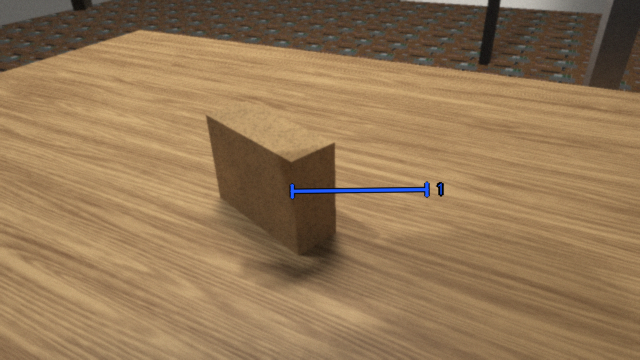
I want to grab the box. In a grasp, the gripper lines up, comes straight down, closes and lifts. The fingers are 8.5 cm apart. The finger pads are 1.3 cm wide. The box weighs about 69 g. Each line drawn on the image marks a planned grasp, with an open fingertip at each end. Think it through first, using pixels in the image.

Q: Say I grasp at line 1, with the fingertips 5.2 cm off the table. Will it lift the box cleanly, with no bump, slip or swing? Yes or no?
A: Open fingertips: (292, 191) and (426, 189)
Way in: a finger hits the box at (289, 161).
Answer: No
